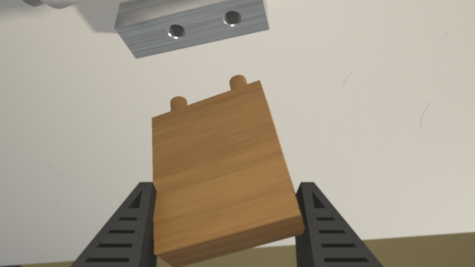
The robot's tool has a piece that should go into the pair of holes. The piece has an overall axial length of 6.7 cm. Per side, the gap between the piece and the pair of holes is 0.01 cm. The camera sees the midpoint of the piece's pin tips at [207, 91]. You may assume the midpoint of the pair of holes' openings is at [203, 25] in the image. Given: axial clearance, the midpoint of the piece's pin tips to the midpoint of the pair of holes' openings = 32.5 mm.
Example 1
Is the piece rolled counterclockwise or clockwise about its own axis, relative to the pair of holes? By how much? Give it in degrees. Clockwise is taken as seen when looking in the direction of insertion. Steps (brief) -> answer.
Across its leading end, its midline runs from [171, 104] to [245, 77]
Matched to the pair of holes, that would run from [170, 103] to [245, 78]
So it's rolled about 2° counterclockwise
Answer: counterclockwise, 2 degrees
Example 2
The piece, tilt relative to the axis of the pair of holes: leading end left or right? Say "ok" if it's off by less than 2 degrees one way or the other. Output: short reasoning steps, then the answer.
Leading end at [207, 91]
50 mm back along its center line: [224, 194]
If it were straight, that would be at [204, 205]
The difference has a component of 19.0 px right
At about 2.96 px/mm, that's 19.0 / 2.96 = 6.4 mm
Its back end leans asin(6.4 / 50) = 7° that way, so its leading end points left
Answer: left
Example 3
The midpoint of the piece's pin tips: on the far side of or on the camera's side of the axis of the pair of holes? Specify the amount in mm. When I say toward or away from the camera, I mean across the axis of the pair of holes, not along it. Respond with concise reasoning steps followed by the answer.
Leading end at [207, 91], pair of holes at [203, 25]
Gap along the axis ≈ 32.5 mm
Pushed straight in, it lands at [209, 35]
Its miss has a component of 10.2 px away from the camera
Scale that way ≈ 1.73 px/mm
Offset = 10.2 / 1.73 = 5.9 mm
Answer: far side, 5.9 mm
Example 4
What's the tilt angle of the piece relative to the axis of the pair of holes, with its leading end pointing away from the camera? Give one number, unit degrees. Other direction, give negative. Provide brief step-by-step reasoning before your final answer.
If it were straight, the piece would be seen about 51° from end-on
It's seen about 43° from end-on
Its back end leans 51 - 43 = 8° towards the camera, so its leading end points away from the camera
Answer: +8
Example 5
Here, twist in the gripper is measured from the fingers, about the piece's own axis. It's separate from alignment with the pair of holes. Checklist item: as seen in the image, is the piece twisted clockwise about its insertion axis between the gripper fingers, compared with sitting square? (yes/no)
No
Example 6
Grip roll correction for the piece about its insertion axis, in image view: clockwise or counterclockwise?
clockwise
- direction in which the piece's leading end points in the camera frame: [-0.14, -0.78, 0.61]
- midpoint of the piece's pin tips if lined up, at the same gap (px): [201, 81]
